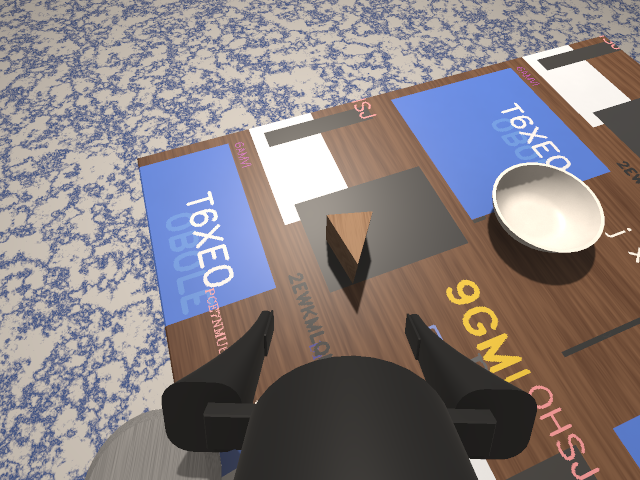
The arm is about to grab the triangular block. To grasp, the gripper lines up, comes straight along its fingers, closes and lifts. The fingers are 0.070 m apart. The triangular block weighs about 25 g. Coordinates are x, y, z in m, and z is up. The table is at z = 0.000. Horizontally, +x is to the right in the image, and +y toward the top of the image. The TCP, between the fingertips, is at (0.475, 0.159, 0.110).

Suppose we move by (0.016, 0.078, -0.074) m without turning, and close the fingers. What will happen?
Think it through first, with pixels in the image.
Open fingertips: (309, 249) and (393, 251)
Their height above the table: 0.036 m
Way in: clear.
The fingers overlap it by 0.017 m from their tips.
Width at the pads: 0.016 m
Once gripped, the pads press on it about 25° from head-on.
Weight: about 25 g
Center of mass: (350, 241)
The pads can hold that.
Answer: It's held firmly, and lifts cleanly.
